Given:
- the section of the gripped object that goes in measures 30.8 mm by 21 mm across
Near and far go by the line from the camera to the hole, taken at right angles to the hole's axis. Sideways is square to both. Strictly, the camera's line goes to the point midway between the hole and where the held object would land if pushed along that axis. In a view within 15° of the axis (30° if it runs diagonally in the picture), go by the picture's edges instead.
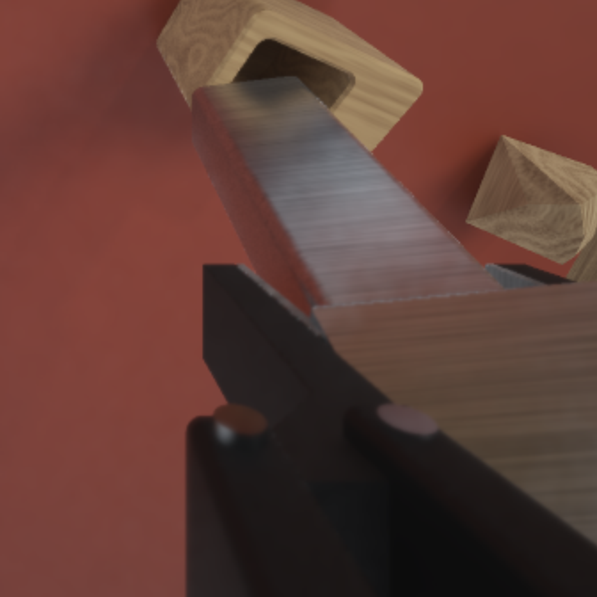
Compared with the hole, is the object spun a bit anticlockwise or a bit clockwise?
anticlockwise

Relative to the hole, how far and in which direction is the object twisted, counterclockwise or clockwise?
It's twisted 32° counterclockwise.

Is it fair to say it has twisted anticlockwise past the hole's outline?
Yes

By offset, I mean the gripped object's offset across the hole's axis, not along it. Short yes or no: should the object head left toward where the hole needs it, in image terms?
No

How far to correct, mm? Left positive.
-13.5 mm

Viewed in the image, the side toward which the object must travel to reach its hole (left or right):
Right

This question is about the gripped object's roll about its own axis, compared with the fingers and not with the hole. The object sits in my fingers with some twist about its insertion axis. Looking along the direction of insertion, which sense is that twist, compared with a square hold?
Counterclockwise

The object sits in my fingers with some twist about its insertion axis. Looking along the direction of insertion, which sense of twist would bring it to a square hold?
Clockwise

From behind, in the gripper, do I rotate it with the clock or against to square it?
with
